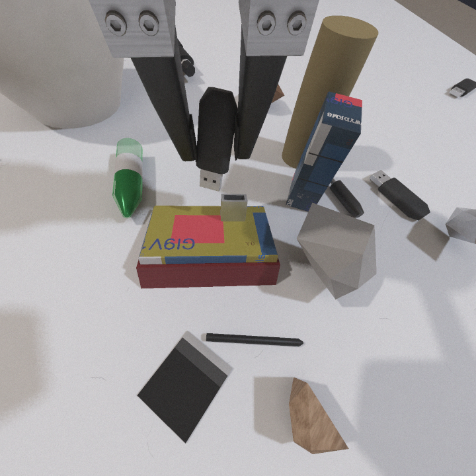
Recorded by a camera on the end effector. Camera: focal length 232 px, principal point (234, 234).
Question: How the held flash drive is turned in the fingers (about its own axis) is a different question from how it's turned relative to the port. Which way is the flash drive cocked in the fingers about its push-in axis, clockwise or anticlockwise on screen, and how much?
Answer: clockwise, 19°
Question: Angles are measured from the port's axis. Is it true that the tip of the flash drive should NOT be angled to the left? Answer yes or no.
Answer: yes
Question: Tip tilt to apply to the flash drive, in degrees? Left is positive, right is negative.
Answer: -5°
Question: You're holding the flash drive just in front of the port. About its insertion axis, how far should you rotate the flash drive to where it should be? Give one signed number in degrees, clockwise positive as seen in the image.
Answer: -19°
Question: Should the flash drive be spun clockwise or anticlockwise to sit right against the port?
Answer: anticlockwise
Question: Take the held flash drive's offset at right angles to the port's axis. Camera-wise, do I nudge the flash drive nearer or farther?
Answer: farther
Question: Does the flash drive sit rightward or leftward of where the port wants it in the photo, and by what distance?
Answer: Leftward, 14.6 mm
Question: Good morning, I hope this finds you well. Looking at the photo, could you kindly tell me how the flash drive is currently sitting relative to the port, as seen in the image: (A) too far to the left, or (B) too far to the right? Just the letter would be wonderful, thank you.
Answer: A
